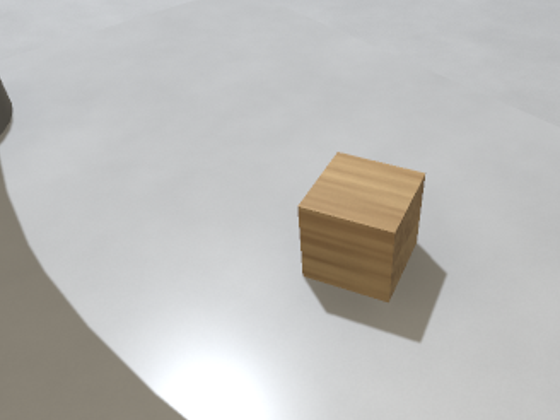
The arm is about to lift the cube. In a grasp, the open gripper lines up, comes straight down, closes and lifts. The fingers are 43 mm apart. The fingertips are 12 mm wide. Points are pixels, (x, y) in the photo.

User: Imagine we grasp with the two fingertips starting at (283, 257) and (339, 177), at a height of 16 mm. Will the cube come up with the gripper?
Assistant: Yes
